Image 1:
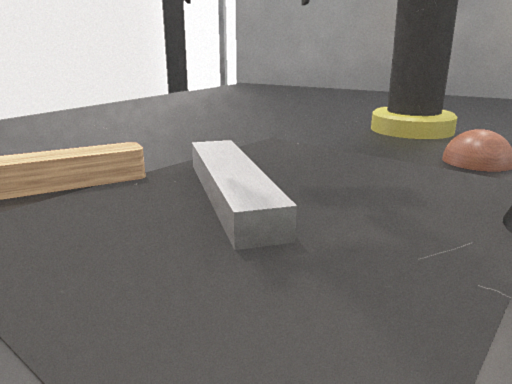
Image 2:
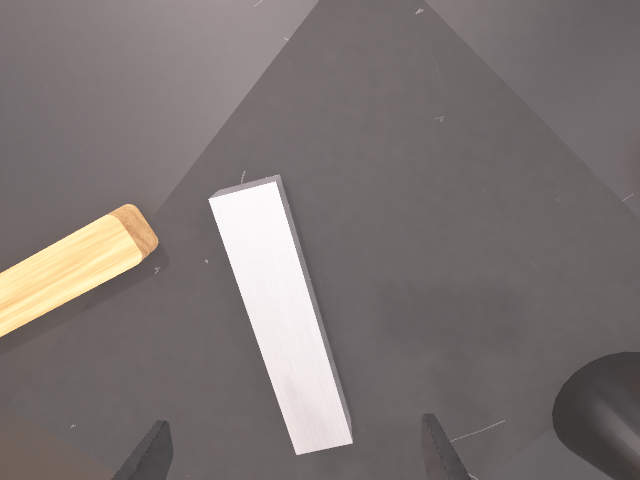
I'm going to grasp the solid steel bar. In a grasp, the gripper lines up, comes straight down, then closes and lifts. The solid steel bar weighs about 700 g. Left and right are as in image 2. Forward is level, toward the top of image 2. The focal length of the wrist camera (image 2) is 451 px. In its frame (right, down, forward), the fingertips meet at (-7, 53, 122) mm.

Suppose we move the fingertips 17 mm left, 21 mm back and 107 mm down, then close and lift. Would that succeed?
No.

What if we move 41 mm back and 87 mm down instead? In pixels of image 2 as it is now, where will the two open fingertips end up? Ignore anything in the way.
(237, 377) and (377, 373)

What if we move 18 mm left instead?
(106, 437) and (356, 430)
